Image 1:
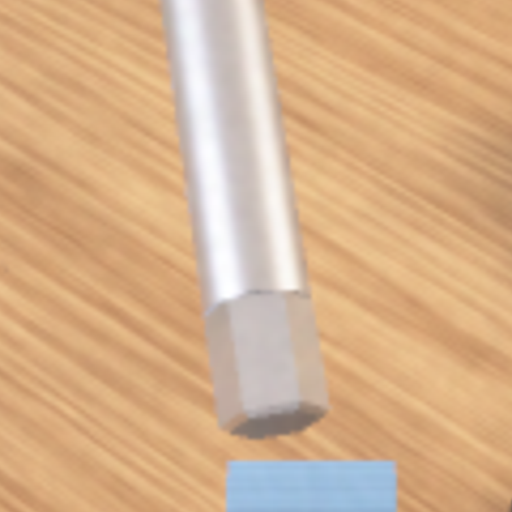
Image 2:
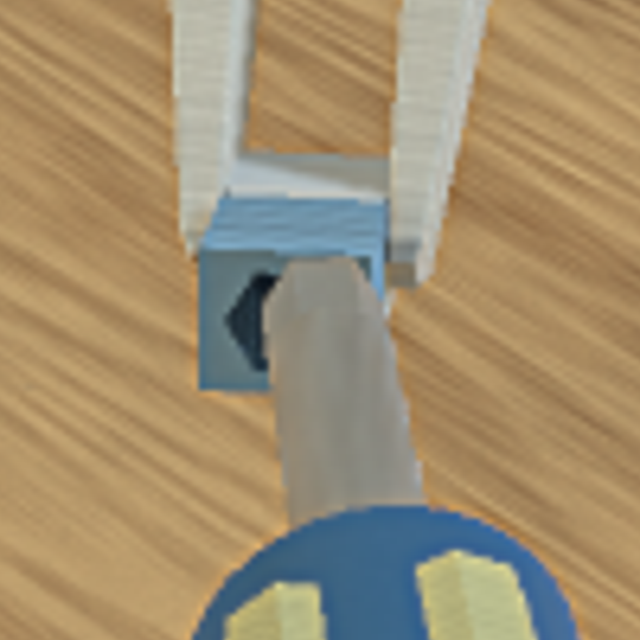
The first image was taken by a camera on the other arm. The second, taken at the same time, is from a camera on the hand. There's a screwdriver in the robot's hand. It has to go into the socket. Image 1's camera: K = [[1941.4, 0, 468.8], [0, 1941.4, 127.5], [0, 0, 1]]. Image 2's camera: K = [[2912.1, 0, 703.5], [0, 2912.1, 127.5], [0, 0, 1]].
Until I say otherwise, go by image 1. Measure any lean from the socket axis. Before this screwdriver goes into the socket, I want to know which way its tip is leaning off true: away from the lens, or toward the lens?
Toward the lens
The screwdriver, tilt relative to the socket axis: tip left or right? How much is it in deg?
10° right
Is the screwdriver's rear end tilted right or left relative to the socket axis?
Left
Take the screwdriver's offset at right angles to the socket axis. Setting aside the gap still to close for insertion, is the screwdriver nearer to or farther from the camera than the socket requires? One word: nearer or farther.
nearer
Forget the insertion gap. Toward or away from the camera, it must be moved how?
Away from the camera
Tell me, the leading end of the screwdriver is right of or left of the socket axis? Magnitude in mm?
3 mm left
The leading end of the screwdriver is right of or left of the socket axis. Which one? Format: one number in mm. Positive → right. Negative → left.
-3
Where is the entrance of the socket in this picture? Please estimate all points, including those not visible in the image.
(315, 473)
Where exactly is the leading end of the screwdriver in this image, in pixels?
(275, 425)
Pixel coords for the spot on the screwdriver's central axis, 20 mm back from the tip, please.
(241, 198)
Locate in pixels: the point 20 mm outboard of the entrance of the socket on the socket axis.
(321, 239)
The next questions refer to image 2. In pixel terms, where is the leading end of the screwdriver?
(321, 302)
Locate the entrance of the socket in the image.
(285, 323)
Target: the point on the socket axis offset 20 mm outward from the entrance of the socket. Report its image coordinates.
(250, 433)
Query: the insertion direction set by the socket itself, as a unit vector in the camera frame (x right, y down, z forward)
[-0.01, -0.32, 0.95]
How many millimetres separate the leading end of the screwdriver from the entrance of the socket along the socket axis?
3 mm
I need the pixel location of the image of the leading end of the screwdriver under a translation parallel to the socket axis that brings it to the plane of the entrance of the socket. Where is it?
(326, 285)
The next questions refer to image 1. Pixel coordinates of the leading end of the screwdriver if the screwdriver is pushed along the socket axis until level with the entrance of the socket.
(274, 466)
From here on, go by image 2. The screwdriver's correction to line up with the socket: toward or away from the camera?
Away
